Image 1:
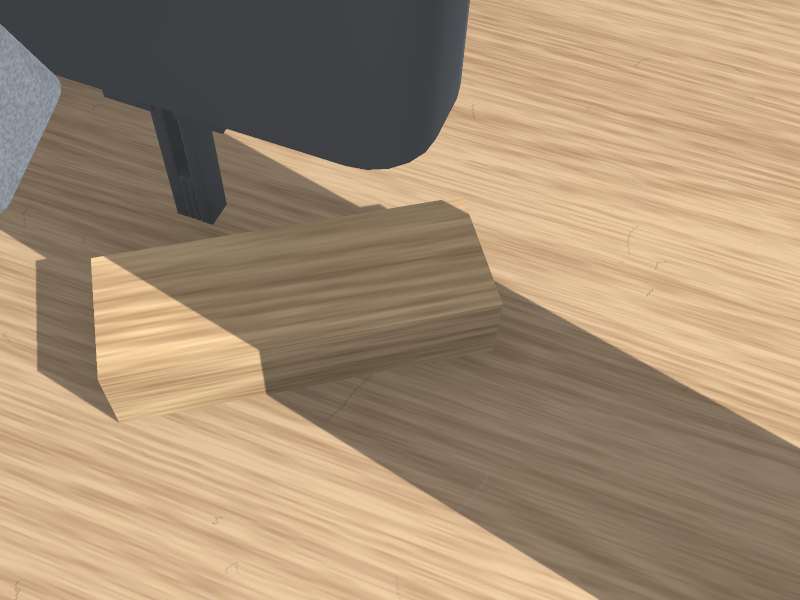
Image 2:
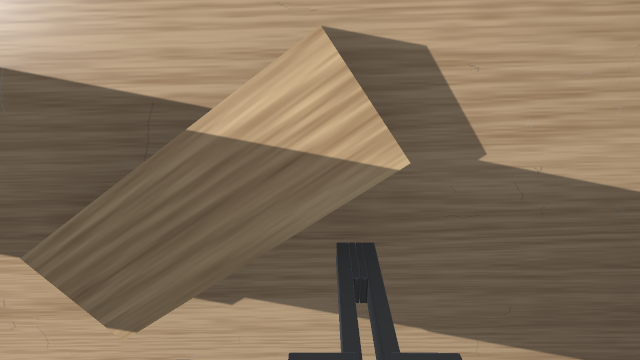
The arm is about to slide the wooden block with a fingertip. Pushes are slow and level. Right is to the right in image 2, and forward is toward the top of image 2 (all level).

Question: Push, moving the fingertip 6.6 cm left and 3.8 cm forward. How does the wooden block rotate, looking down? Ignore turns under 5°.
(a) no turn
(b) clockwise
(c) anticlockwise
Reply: c

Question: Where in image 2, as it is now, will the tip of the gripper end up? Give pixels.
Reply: [123, 138]
